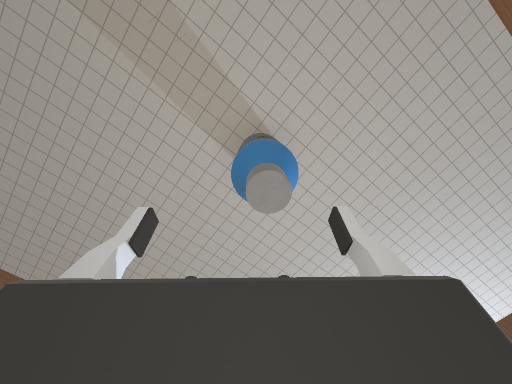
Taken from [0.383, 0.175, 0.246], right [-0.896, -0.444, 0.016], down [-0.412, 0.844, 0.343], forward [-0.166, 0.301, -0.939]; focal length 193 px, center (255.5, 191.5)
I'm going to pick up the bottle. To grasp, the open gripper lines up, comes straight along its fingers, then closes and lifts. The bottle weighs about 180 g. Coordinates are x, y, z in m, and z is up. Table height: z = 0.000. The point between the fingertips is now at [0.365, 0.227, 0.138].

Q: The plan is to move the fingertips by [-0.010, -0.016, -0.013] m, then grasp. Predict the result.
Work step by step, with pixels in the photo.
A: Open fingertips: [186, 192] and [348, 192]
Their height above the table: 0.125 m
Way in: clear.
The fingers overlap it by 0.015 m from their tips.
Width at the pads: 0.027 m
Once gripped, the pads press on it head-on.
Weight: about 180 g
Center of mass: [262, 164]
The pads can hold that.
Answer: It's held firmly, and lifts cleanly.
